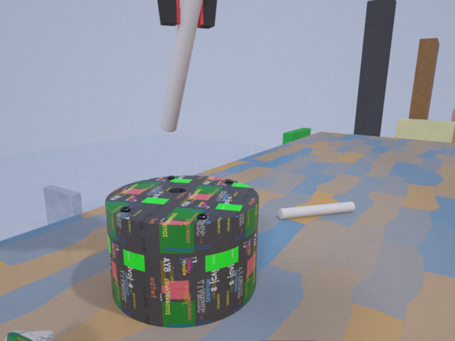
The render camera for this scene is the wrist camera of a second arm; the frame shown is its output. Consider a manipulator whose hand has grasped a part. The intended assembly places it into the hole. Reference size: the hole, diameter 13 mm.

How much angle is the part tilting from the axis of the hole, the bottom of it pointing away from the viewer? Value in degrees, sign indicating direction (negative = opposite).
20

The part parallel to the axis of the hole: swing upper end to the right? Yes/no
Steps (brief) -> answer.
Bottom at (168, 128)
50 mm back along its center line: (180, 61)
If it were straight, that would be at (165, 57)
The difference has a component of 14.4 px to the right
At about 1.49 px/mm, that's 14.4 / 1.49 = 9.7 mm
Its upper end leans asin(9.7 / 50) = 11° that way, so its bottom points to the left
=> no

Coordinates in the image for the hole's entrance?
(177, 190)

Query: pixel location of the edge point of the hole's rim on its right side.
(186, 190)

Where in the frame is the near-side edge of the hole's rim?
(177, 193)

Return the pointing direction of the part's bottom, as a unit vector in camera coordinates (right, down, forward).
[-0.25, 0.82, 0.51]

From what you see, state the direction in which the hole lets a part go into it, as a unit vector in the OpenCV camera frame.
[-0.01, 0.97, 0.25]

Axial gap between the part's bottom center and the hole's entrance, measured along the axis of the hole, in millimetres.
45.4 mm

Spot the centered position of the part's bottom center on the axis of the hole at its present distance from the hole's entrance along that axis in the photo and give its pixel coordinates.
(175, 130)

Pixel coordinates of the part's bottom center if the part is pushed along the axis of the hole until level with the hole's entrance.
(170, 187)
